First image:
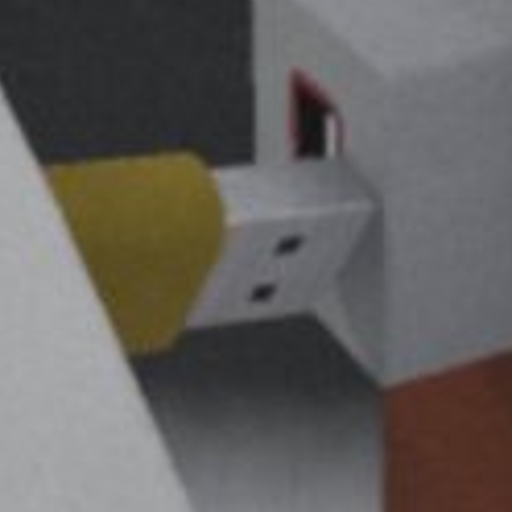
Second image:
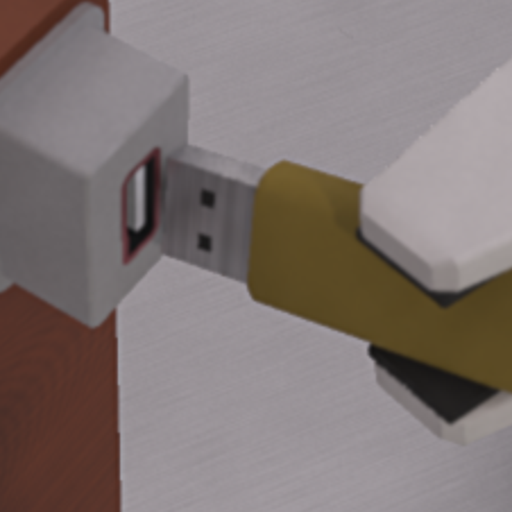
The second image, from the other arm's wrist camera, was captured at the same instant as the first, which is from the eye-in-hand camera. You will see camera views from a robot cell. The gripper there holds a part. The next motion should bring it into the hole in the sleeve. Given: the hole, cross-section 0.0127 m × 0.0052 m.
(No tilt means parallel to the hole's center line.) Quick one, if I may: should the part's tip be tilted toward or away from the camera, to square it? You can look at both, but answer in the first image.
Toward
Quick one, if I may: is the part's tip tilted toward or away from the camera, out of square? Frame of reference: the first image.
Away
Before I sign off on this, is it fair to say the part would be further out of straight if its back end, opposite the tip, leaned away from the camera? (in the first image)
No
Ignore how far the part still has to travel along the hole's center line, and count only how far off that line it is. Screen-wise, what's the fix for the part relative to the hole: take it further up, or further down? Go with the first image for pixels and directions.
Take it further up on the screen.
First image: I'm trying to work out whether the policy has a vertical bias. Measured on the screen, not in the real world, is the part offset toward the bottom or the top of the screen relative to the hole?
Bottom
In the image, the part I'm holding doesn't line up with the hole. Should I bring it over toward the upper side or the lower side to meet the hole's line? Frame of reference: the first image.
upper
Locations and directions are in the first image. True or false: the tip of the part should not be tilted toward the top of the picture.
False
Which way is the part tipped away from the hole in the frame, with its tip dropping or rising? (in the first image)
dropping
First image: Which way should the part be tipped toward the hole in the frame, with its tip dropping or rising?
rising
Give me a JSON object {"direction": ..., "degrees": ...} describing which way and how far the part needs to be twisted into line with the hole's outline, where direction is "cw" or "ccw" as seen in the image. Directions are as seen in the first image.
{"direction": "ccw", "degrees": 21}
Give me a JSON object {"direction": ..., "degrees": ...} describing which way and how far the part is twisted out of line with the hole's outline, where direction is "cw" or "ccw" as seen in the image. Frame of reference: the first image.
{"direction": "cw", "degrees": 21}
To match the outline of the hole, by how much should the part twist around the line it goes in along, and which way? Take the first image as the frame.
Anticlockwise, 21°.
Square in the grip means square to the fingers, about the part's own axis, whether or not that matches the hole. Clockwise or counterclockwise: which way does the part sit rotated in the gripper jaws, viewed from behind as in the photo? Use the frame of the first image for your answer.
Clockwise
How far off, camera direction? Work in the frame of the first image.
2 mm too close to the camera.
